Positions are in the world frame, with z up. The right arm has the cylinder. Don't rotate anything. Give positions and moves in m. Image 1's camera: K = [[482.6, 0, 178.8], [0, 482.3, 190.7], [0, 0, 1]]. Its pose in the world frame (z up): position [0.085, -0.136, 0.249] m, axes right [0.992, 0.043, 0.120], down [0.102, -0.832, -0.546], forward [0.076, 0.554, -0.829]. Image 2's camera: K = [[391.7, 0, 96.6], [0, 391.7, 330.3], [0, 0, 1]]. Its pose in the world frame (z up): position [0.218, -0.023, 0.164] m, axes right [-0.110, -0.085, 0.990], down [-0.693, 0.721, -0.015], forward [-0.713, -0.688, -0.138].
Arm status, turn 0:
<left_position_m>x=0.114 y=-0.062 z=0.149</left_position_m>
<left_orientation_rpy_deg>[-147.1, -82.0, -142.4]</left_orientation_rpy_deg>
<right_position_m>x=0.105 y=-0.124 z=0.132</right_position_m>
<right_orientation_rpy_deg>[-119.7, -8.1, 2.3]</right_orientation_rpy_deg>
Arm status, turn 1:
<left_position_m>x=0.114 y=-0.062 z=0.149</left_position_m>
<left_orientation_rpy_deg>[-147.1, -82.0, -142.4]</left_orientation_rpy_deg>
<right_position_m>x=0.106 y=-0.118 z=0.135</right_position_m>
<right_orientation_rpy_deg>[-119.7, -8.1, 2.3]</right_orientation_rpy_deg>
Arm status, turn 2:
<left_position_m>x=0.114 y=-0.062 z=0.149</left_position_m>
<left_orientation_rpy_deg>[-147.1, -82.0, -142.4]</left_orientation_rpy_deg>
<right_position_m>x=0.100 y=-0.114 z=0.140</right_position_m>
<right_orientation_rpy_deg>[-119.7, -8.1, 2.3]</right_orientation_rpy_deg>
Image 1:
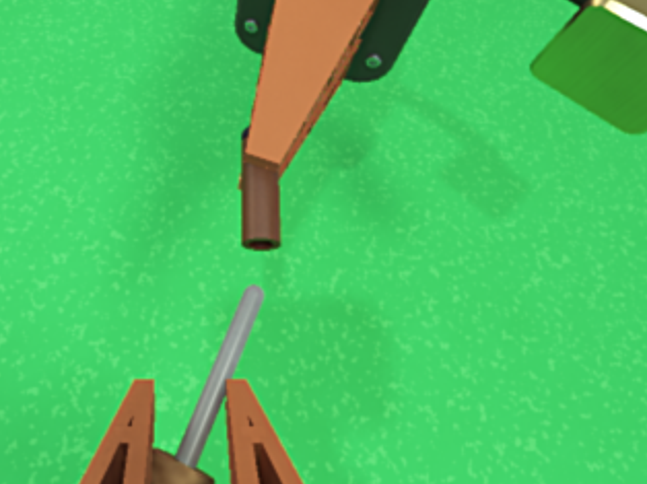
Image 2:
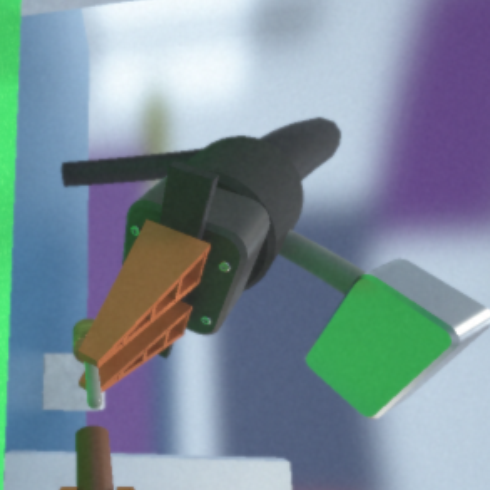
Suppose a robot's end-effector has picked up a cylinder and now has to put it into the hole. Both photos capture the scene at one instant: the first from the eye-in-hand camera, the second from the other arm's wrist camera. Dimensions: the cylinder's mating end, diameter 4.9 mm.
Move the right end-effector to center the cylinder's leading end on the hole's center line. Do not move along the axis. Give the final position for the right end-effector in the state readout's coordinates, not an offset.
x=0.101 y=-0.114 z=0.139
